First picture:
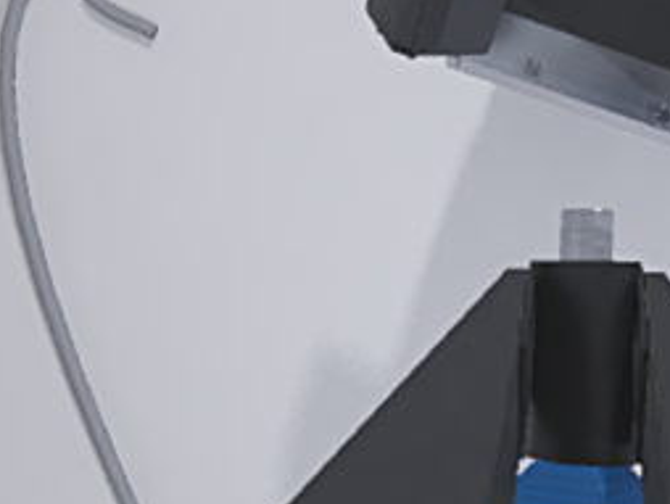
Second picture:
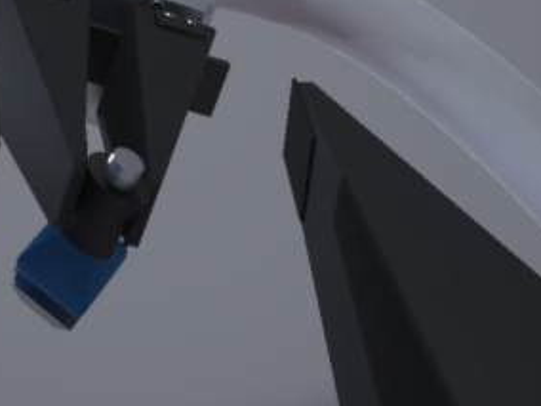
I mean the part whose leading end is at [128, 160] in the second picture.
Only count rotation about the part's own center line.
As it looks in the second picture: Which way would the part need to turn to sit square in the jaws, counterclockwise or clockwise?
counterclockwise
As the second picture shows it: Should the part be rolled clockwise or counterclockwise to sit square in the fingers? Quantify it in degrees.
counterclockwise, 27 degrees
